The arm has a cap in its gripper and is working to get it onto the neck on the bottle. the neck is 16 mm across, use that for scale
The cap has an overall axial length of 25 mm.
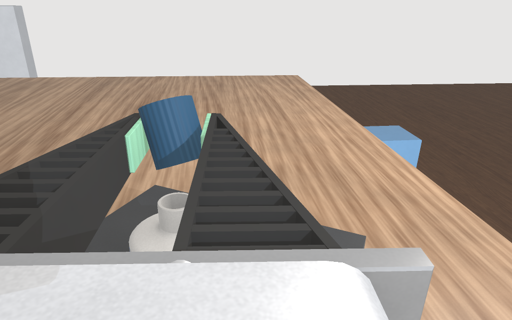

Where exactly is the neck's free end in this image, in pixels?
[176, 201]
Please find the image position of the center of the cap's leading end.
[182, 162]
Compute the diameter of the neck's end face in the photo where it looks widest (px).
38
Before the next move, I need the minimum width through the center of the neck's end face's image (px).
18
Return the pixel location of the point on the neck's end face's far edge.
[176, 192]
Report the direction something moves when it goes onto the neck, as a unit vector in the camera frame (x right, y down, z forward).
[-0.02, 0.92, 0.40]
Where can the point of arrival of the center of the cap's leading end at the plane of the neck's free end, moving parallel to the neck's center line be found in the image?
[185, 196]
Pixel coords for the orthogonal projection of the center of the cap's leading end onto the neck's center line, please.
[173, 165]
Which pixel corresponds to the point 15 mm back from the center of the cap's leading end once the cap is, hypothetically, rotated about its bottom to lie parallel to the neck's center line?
[180, 128]
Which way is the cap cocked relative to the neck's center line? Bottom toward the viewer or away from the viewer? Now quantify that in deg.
21.7° toward
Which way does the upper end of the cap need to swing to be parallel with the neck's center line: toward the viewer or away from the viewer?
toward
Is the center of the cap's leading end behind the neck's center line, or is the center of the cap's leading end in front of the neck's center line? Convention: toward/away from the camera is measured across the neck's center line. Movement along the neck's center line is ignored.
behind
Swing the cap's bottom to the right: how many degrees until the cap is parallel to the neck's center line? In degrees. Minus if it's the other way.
-11.9
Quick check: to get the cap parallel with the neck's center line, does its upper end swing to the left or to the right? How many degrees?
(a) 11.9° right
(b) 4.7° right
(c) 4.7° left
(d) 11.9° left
a
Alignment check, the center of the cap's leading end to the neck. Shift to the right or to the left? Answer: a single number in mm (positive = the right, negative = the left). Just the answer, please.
-3.9
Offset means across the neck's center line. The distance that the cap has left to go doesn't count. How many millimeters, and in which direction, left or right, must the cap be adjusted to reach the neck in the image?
3.9 mm, left
